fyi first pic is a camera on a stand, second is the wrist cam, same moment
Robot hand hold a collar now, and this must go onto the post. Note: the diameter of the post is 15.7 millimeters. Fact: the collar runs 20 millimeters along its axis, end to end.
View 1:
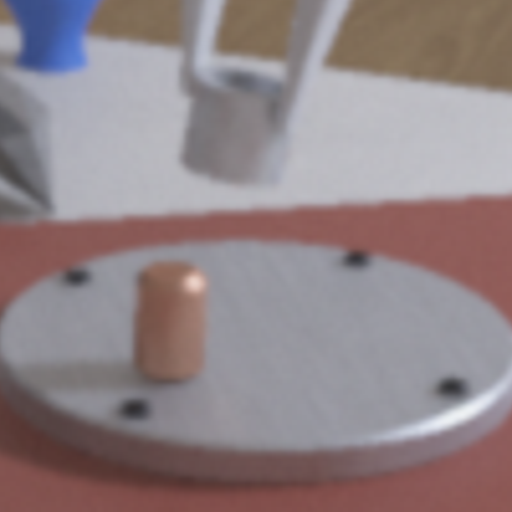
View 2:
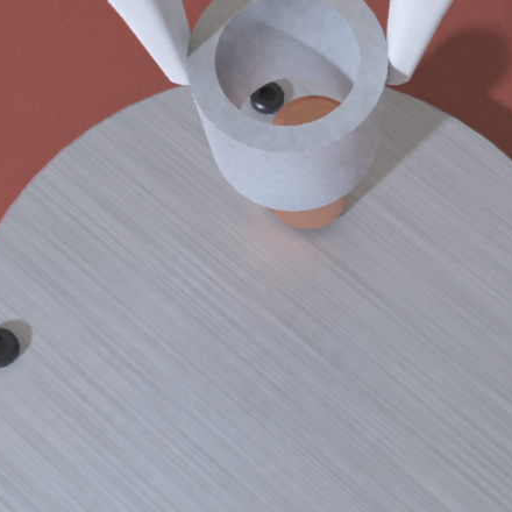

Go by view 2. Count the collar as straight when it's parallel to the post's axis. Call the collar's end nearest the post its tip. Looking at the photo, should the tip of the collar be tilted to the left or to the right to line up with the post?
To the left.
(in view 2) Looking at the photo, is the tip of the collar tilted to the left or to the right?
To the right.
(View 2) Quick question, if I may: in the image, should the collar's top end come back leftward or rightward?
It should come back 6° rightward.
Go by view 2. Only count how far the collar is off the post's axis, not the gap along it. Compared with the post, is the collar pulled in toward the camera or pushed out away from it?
Pulled in
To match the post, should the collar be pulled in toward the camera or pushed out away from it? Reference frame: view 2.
Pushed out
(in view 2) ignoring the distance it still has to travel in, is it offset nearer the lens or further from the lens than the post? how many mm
nearer the lens, 14.3 mm
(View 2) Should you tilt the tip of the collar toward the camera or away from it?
toward
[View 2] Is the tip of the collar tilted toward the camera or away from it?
away
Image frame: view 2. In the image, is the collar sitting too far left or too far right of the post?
Left
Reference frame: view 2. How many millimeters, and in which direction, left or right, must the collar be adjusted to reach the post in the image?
3.4 mm, right
